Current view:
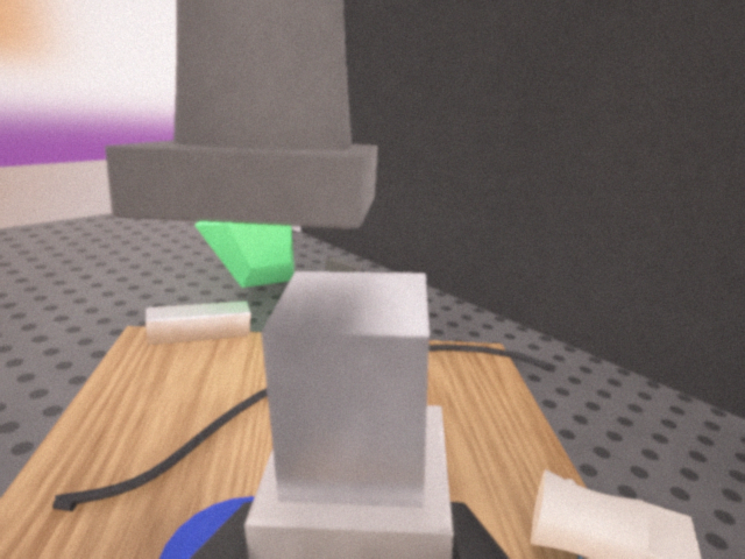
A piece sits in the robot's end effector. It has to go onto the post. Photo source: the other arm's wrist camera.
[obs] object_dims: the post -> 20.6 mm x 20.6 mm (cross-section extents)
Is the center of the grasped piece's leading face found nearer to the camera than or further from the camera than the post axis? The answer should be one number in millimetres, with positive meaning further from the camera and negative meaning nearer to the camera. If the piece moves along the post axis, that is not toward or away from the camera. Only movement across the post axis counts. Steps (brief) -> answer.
Leading end at (264, 204), post at (352, 299)
Gap along the axis ≈ 11.1 mm
Pushed straight on, it lands at (270, 271)
Its miss has a component of 32.6 px further from the camera
Scale that way ≈ 2.56 px/mm
Offset = 32.6 / 2.56 = 12.7 mm
Answer: 12.7
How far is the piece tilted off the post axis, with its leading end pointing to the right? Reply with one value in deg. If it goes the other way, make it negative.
-3
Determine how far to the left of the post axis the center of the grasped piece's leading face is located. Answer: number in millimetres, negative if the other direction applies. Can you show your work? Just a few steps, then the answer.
Leading end at (264, 204), post at (352, 299)
Gap along the axis ≈ 11.1 mm
Pushed straight on, it lands at (270, 271)
Its miss has a component of 80.0 px to the left
Scale that way ≈ 6.72 px/mm
Offset = 80.0 / 6.72 = 11.9 mm
Answer: 11.9
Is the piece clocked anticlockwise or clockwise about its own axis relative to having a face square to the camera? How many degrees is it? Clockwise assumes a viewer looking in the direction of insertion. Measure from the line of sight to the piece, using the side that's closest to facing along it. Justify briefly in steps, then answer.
Across its leading end, its midline runs from (162, 199) to (369, 209)
Square to the camera, that would run from (152, 203) to (367, 204)
So it's rolled about 15° clockwise
Answer: Clockwise, 15°
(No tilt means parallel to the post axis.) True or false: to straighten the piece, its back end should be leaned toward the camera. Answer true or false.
true
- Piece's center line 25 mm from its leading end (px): (260, 24)
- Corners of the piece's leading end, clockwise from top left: (104, 217), (201, 186), (375, 194), (359, 229)
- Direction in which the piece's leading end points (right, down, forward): [-0.04, 0.96, 0.28]
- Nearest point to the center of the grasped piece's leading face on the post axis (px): (350, 223)
